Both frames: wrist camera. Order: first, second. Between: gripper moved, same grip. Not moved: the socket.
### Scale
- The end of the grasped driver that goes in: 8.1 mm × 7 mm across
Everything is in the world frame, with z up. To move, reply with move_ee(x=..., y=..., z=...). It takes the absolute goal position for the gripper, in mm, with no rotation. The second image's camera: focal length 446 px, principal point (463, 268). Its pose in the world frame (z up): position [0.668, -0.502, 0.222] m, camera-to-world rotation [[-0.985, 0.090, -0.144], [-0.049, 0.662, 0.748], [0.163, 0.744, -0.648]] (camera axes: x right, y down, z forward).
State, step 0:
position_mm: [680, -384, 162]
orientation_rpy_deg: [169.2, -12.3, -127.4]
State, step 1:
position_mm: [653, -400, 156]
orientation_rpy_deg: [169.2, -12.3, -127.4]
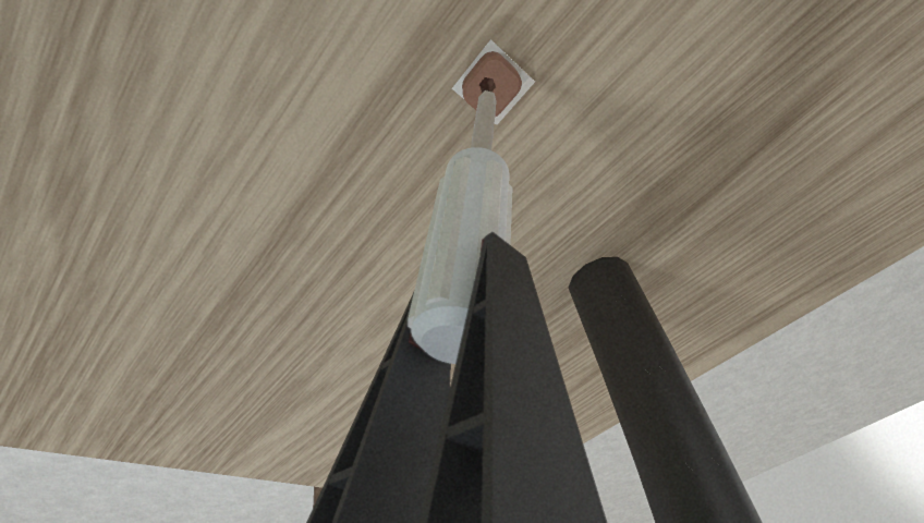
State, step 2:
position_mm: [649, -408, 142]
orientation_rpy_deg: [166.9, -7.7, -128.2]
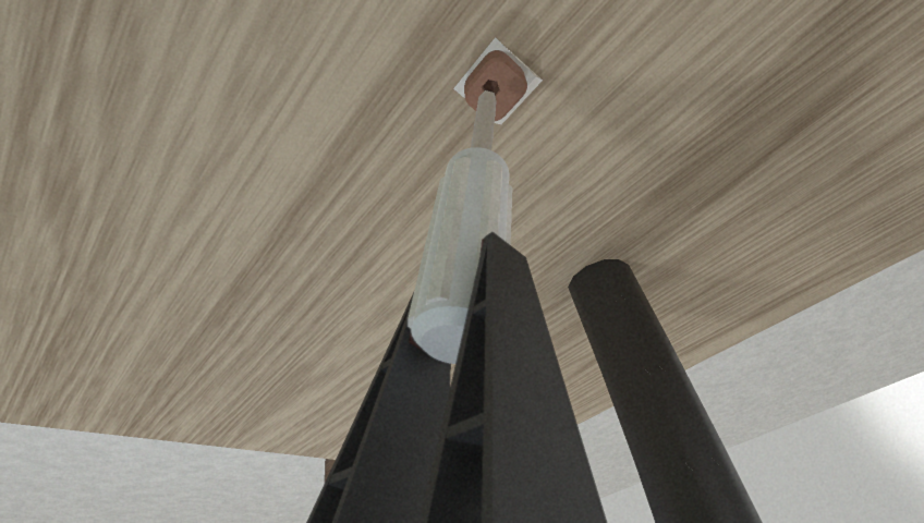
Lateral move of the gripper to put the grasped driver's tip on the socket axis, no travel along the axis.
move_ee(x=646, y=-404, z=143)

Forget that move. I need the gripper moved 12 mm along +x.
move_ee(x=661, y=-408, z=142)

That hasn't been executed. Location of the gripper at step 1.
[653, -400, 156]
